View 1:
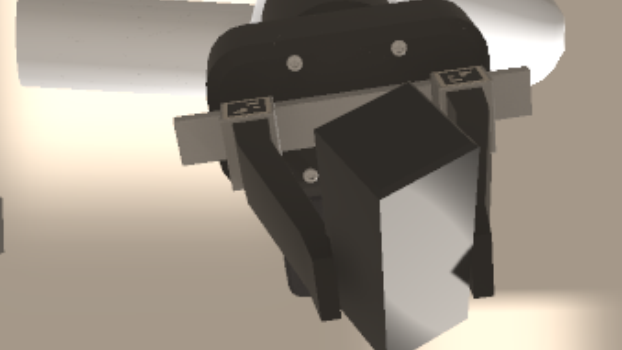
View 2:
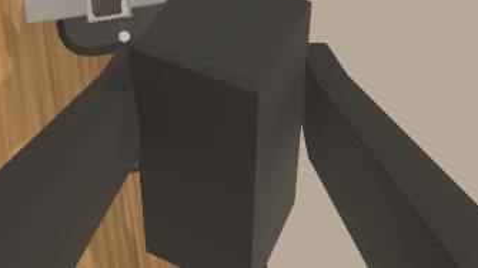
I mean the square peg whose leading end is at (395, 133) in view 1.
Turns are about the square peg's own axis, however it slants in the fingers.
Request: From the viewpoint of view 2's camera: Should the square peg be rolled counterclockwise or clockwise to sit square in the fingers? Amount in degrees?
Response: 25° counterclockwise
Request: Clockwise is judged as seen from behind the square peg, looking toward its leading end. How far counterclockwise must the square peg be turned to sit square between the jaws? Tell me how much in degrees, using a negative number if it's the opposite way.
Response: +25
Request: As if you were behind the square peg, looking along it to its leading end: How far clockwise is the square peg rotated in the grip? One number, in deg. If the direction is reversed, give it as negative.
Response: +25
